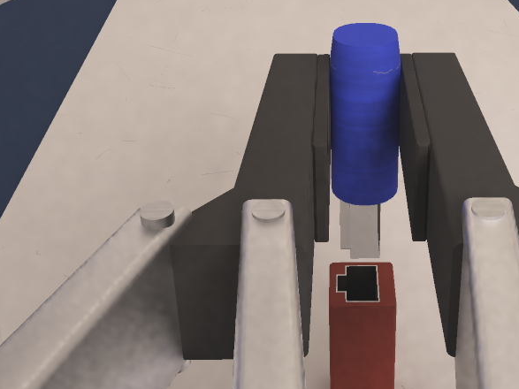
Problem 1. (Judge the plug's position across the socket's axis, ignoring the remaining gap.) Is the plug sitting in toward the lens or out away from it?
in
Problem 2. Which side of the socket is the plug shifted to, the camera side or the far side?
The camera side, 2.4 mm.
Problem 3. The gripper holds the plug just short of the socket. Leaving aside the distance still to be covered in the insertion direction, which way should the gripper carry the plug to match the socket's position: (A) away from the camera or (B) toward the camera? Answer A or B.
A
